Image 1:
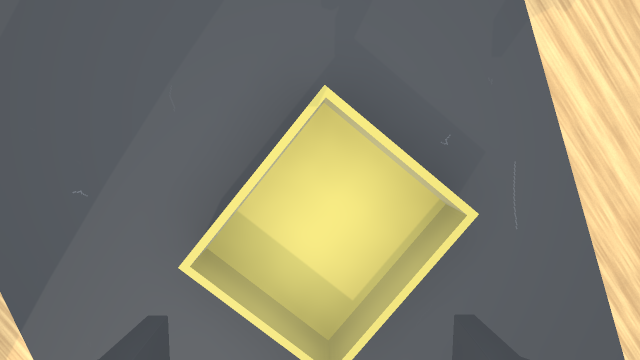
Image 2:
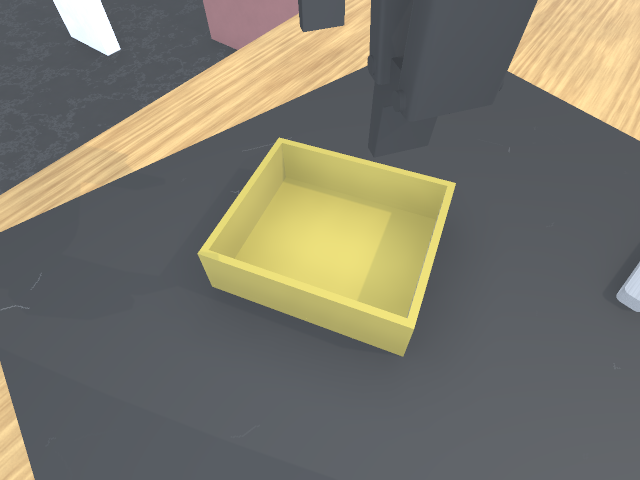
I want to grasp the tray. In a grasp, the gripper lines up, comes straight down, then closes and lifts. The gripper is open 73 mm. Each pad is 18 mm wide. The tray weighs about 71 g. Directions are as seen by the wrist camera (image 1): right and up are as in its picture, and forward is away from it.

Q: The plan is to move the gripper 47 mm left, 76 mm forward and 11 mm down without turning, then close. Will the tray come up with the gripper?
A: No.

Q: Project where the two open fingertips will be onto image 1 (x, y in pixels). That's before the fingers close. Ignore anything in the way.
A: (132, 298) and (292, 298)

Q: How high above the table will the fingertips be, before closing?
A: 42 mm
